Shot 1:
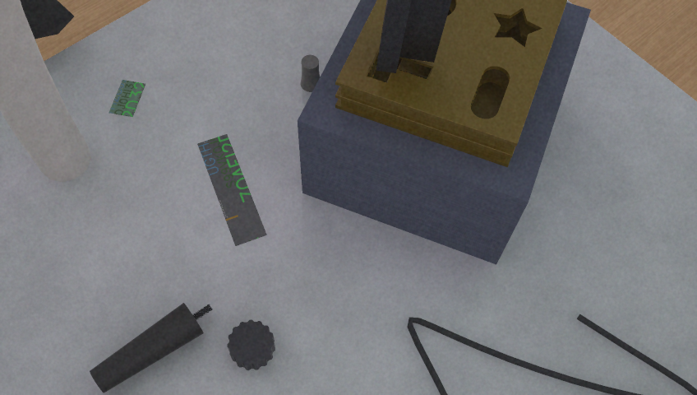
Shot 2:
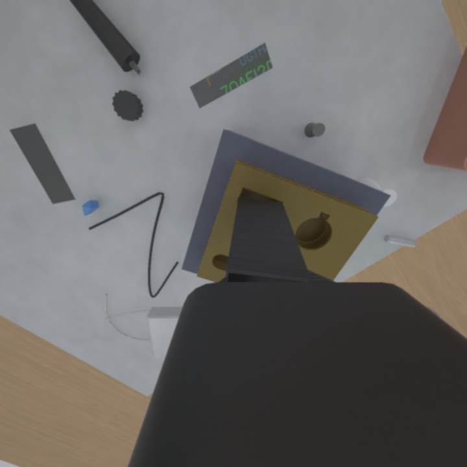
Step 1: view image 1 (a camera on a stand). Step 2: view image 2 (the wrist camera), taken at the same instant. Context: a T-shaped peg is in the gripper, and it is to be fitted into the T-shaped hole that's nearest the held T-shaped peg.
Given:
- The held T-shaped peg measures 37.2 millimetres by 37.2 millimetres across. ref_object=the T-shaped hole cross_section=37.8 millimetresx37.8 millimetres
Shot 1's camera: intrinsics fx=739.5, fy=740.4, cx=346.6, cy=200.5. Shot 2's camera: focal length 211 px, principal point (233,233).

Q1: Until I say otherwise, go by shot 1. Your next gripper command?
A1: Tilt the T-shaped peg's tail end 3 degrees left and 2 degrees away from the camera, pivoting on its tip. Roll it 14 degrees clockwise, as seen from its tail end. Move the T-shaped peg 1.4 mm left and 1.8 mm toward the camera. Then slide it straight in.
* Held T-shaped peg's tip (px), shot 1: (406,52)
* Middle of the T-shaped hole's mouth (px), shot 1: (403,63)
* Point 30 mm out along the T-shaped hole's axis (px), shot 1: (407,33)
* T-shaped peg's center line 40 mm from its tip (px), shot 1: (415,13)
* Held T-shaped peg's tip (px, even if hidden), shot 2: (257,219)
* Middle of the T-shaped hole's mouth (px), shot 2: (254,213)
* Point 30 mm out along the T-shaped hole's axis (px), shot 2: (256,227)
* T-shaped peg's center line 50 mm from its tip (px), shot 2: (258,249)
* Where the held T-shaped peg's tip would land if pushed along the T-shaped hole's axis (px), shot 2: (256,215)
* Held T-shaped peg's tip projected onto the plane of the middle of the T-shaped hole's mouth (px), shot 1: (405,61)

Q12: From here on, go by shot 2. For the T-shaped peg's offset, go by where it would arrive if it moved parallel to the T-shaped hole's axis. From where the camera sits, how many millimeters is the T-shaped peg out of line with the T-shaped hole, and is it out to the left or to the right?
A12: 1.3 mm, to the right

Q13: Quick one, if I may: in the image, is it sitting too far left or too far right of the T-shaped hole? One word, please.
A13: right
